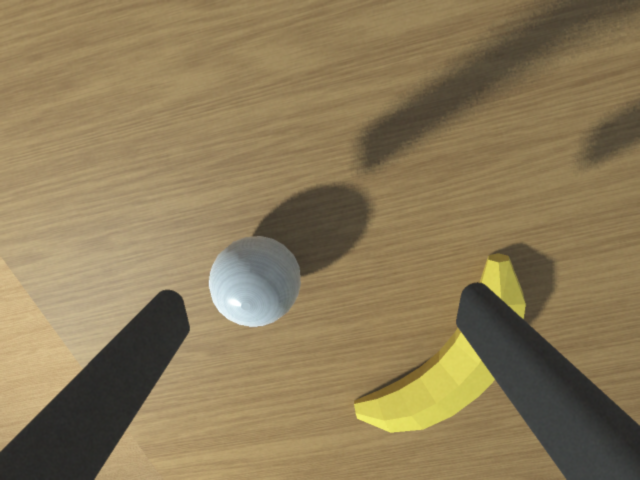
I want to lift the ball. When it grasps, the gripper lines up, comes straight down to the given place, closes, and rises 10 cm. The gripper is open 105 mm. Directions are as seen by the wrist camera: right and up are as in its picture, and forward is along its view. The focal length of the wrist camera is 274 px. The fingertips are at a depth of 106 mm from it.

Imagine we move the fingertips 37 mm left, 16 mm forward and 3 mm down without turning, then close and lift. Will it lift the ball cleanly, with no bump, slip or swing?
No

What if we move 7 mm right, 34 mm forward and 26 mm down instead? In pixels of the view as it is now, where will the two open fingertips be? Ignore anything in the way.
[233, 345] and [439, 341]
